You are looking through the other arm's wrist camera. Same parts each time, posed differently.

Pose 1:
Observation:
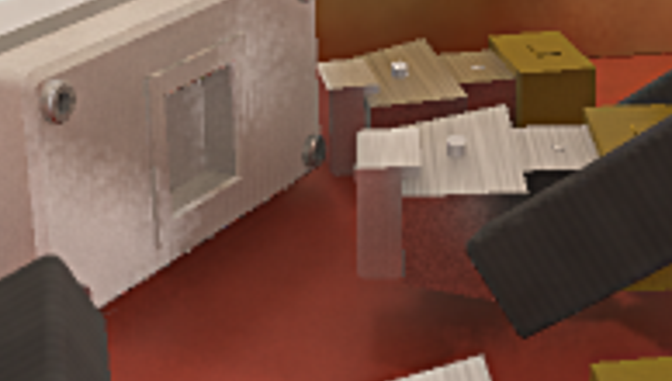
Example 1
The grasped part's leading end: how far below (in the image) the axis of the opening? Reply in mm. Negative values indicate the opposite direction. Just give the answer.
6
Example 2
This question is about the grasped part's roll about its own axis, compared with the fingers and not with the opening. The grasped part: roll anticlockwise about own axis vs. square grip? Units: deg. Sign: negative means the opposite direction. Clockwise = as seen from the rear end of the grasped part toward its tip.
-1.6
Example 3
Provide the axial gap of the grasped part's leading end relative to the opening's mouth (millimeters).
33

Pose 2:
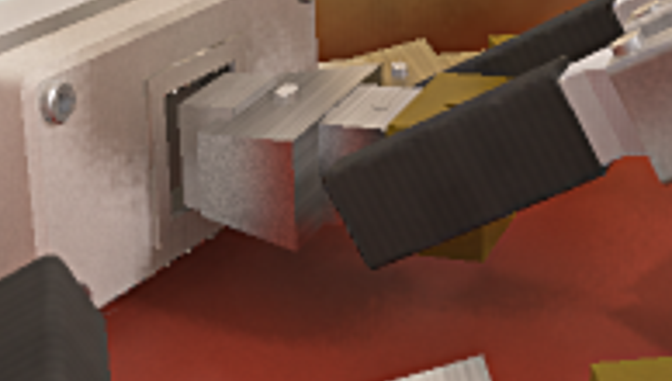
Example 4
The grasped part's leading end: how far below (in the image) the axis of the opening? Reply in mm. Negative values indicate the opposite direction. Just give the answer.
0
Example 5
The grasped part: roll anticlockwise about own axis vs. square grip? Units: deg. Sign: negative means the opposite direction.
-0.5
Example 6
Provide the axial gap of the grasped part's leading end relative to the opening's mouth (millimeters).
1
